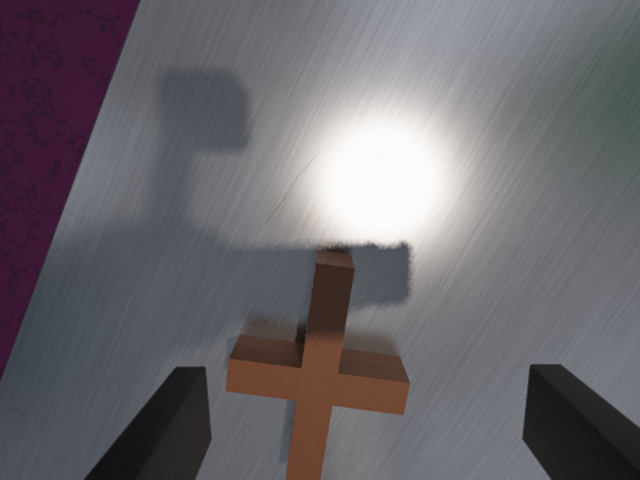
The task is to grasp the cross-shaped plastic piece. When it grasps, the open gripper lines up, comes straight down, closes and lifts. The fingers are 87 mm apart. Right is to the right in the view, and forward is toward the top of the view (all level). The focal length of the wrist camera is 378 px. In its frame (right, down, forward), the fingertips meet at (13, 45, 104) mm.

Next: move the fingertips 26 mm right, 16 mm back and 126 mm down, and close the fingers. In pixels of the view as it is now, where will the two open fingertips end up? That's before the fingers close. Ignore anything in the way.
(316, 299) and (459, 297)

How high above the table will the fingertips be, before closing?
23 mm

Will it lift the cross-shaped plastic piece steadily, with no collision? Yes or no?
No

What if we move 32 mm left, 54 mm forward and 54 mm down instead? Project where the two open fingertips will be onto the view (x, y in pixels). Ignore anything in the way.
(161, 194) and (384, 190)

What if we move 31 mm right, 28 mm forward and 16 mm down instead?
(322, 290) and (612, 287)

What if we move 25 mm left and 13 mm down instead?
(141, 377) and (422, 375)

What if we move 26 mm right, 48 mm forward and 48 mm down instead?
(308, 210) and (543, 207)

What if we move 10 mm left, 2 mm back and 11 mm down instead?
(186, 388) and (471, 386)
